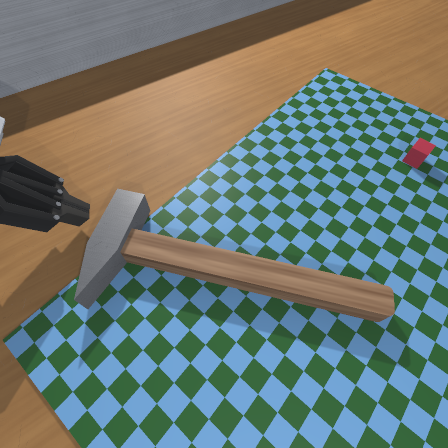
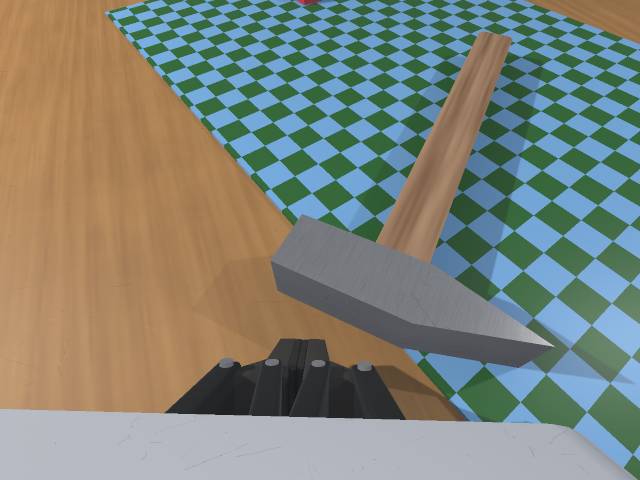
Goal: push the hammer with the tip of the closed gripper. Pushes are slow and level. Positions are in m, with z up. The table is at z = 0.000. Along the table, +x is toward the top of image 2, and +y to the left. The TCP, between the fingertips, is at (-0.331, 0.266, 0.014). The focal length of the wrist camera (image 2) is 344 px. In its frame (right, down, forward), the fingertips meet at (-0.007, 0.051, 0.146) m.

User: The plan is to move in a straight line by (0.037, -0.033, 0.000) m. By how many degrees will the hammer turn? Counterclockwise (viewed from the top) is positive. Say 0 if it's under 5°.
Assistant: 0
